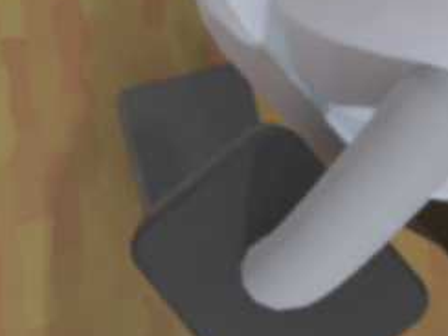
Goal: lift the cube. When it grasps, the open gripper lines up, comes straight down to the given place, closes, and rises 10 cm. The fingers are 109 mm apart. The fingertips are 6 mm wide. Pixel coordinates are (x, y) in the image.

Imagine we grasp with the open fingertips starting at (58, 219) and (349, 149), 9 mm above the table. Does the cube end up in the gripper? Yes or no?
Yes
